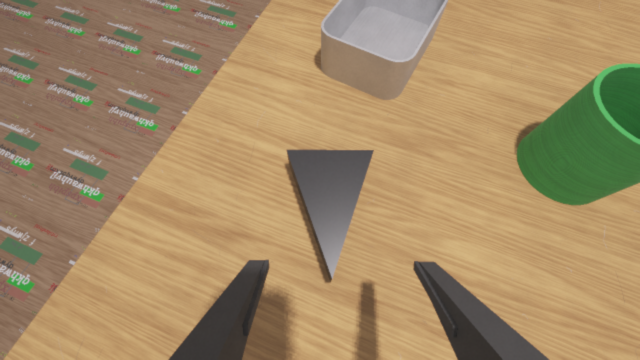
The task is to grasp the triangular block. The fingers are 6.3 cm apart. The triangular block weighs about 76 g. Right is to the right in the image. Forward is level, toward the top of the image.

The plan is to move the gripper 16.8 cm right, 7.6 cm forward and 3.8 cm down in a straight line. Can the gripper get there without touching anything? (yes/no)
no
